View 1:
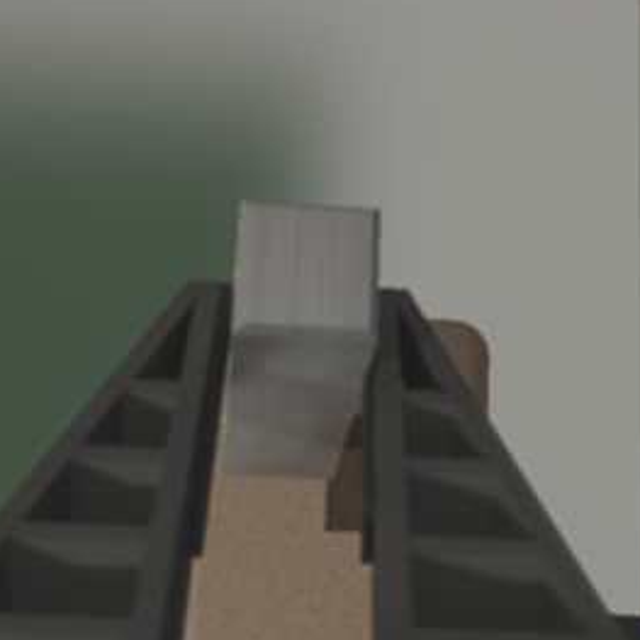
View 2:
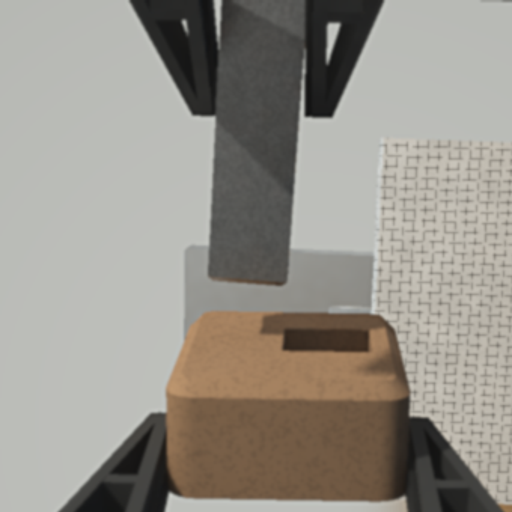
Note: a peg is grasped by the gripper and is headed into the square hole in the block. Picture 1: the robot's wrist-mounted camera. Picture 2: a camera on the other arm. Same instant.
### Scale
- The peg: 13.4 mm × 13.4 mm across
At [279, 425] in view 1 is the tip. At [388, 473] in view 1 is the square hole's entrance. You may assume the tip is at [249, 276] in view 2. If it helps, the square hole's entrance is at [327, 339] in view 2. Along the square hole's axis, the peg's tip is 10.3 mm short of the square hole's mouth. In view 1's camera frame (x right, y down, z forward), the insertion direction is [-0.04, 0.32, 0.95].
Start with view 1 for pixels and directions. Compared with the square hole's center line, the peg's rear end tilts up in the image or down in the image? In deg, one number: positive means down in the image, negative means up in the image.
0
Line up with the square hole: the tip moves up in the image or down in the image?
down
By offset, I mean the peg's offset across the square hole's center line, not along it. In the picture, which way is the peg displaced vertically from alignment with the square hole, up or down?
Up
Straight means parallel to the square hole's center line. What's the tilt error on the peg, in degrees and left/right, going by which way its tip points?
4° left
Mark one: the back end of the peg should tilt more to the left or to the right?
left
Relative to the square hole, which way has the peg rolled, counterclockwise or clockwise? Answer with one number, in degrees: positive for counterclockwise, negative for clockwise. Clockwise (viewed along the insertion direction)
0
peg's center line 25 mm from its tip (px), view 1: [290, 365]
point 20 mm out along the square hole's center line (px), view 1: [395, 431]
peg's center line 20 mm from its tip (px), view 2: [256, 159]
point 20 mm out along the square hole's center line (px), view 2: [330, 224]
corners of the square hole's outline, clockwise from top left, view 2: [284, 327], [369, 329], [373, 352], [282, 350]
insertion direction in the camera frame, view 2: [-0.02, 0.94, 0.33]
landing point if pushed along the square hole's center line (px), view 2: [249, 333]
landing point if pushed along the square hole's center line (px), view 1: [280, 447]
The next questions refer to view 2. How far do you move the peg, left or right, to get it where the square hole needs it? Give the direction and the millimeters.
13.7 mm right
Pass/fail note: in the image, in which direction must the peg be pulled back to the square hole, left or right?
Right
